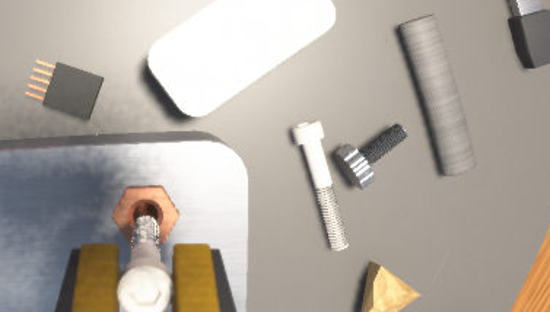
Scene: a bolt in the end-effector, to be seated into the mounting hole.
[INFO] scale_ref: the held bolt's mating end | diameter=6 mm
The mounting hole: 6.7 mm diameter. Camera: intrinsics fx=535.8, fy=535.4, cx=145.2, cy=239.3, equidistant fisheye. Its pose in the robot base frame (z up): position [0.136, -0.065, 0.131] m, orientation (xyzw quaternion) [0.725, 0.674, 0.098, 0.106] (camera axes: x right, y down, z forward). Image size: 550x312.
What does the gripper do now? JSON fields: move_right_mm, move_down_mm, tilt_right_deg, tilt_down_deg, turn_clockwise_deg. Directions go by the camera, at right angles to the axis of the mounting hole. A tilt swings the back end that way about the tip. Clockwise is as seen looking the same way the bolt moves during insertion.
{"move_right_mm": 0.0, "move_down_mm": 0.0, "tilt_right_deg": 0, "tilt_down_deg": 0, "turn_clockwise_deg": 0}

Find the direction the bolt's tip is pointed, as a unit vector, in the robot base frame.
[0.00, 0.00, -1.00]

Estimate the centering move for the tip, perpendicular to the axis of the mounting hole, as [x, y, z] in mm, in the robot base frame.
[0.0, 0.0, 0.0]
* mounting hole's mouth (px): [145, 216]
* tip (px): [145, 227]
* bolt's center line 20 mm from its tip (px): [145, 253]
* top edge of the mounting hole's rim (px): [145, 203]
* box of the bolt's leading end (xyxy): [133, 215, 157, 238]
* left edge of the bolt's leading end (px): [133, 227]
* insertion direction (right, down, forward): [0.00, -0.29, 0.96]
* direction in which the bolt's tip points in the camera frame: [0.00, -0.29, 0.96]

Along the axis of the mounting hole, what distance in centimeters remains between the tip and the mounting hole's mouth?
Can't tell exactly from nearly end-on: roughly 0.00 to 1.40 cm. A side view would help.
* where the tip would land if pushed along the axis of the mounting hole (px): [145, 216]
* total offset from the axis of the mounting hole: 0.00 cm
